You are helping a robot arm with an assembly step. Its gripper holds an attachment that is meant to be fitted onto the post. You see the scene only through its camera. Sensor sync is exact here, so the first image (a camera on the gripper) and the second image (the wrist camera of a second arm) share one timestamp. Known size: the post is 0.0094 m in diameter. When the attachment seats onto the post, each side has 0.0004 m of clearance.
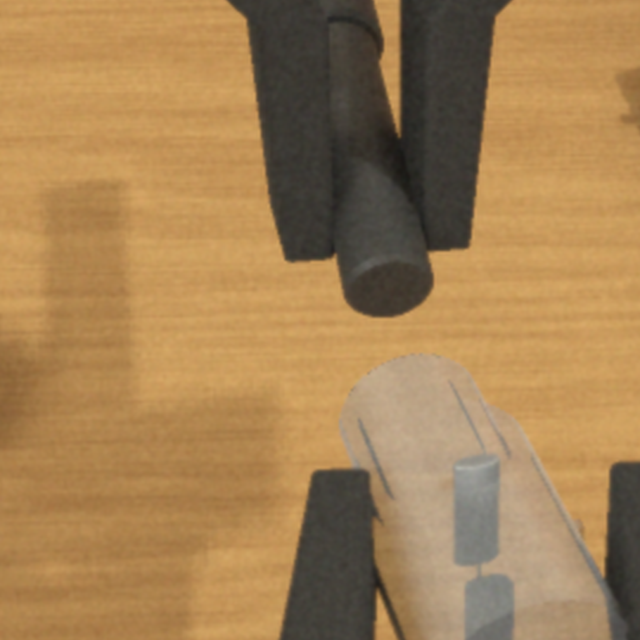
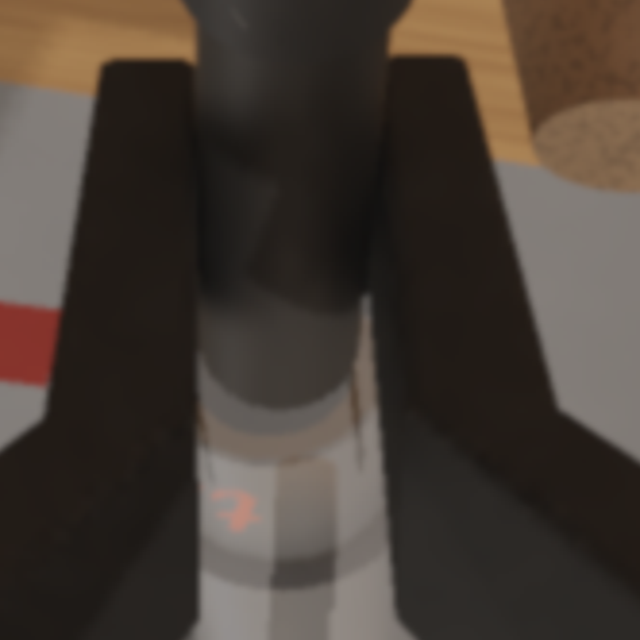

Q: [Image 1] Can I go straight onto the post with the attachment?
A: Not yet. Swing the attachment's back end 8° to the left and 12° further from the camera, pivoting on its leading end. Move the attachment 1 mm to the right and 4 mm nearer to the camera. Then guide it straight on.
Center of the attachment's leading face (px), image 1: (408, 411)
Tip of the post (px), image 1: (389, 290)
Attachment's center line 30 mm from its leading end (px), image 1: (507, 625)
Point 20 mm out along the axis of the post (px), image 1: (425, 446)
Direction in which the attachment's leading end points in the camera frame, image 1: [-0.30, -0.55, 0.78]
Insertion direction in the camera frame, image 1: [-0.19, -0.74, 0.65]
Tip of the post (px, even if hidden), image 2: (279, 339)
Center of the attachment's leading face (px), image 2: (273, 369)
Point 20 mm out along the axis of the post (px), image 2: (272, 481)
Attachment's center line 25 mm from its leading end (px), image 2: (303, 602)
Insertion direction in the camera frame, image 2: [0.02, -0.60, -0.80]
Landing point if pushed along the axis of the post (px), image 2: (277, 274)
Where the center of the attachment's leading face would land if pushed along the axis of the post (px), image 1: (387, 318)

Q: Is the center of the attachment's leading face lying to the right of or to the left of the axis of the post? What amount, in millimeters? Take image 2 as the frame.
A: 0 mm

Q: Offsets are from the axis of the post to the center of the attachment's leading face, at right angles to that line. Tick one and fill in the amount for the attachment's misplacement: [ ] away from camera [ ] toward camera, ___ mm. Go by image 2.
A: Away from camera, 4 mm
